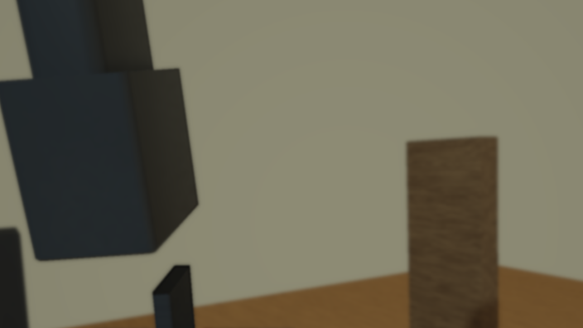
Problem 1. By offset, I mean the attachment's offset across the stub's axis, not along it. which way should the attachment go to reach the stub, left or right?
right
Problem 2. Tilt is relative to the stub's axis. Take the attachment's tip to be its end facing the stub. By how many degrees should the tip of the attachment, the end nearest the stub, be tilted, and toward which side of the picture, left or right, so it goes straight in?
4° to the left
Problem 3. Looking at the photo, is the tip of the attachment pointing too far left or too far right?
It's pointing too far right.
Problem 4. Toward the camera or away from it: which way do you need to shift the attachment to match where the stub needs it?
Away
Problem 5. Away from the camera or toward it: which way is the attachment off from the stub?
toward
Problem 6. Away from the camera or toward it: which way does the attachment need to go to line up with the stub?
away
